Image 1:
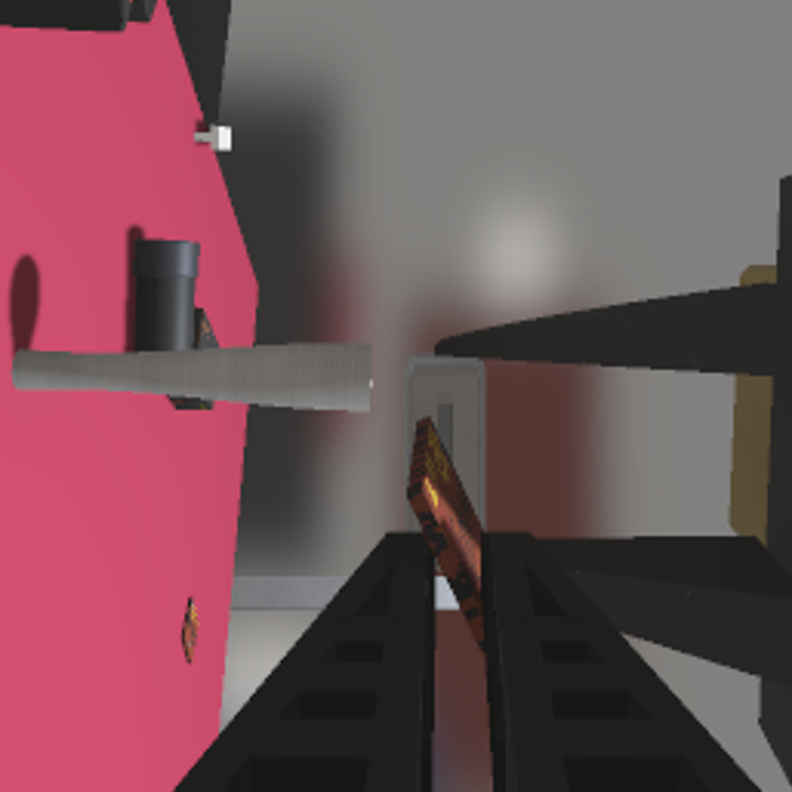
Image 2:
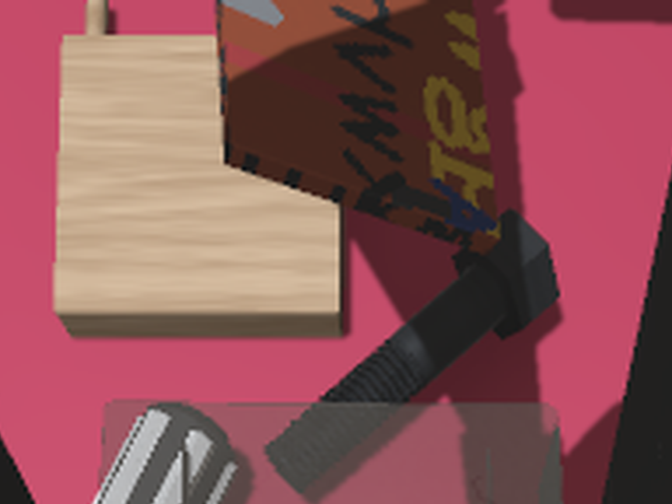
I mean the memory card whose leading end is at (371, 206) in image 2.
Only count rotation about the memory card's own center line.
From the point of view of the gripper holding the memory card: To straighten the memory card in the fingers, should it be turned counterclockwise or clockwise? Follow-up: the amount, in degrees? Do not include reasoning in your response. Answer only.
24.7° clockwise
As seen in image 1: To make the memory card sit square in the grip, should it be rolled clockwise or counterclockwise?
Clockwise
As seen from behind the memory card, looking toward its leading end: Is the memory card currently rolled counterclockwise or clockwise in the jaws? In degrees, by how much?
24.7° counterclockwise
